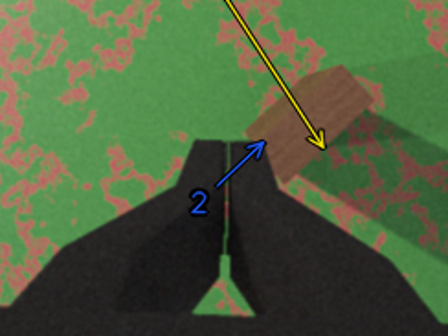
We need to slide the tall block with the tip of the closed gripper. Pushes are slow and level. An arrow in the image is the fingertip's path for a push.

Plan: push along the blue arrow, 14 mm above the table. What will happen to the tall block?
It slides along with almost no turn.
